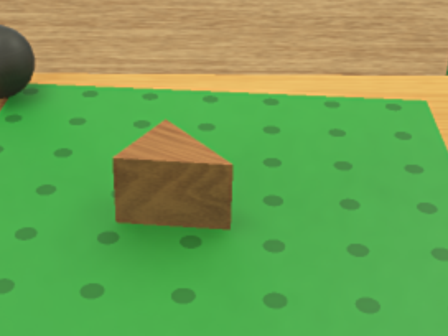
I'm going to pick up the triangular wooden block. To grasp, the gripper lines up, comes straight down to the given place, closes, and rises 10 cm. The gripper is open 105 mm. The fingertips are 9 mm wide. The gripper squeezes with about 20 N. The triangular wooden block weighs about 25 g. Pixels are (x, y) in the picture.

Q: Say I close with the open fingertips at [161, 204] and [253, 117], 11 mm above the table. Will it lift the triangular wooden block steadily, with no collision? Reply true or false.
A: false
